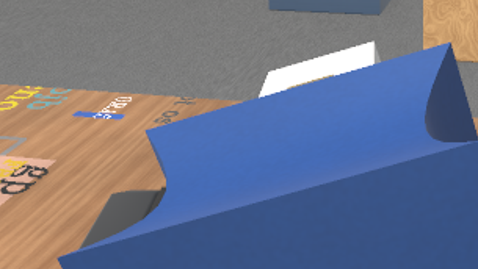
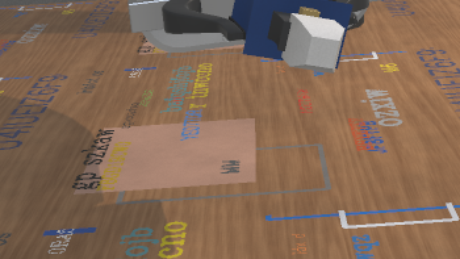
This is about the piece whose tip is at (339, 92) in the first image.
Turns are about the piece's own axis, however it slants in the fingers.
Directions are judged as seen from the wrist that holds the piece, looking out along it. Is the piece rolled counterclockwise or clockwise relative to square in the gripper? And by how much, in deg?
counterclockwise, 17 degrees
